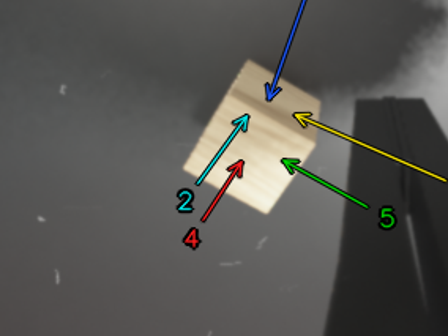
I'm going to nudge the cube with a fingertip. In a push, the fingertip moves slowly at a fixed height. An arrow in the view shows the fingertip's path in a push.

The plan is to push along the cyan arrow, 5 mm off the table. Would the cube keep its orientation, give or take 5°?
No.
